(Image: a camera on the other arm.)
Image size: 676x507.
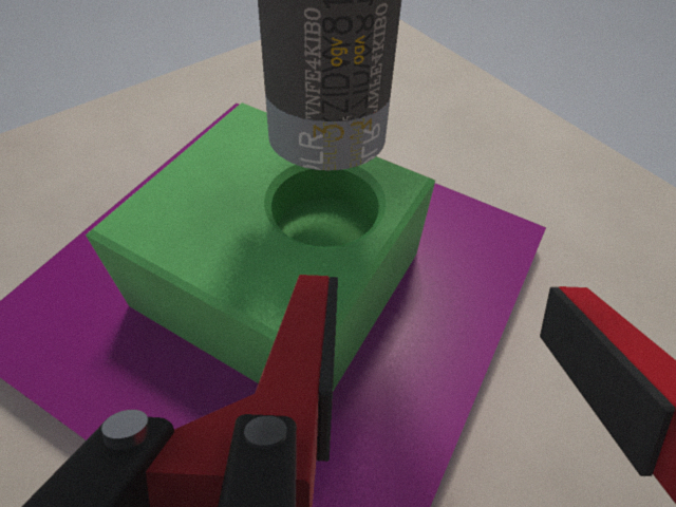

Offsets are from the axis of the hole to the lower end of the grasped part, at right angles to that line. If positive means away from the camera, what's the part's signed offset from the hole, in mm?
+6 mm

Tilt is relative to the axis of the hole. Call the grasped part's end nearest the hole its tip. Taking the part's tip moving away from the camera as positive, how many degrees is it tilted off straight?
-7°

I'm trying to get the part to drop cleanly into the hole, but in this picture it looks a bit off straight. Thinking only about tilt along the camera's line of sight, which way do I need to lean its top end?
Toward the camera

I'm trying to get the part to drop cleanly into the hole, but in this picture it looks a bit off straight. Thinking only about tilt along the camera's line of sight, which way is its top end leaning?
Away from the camera
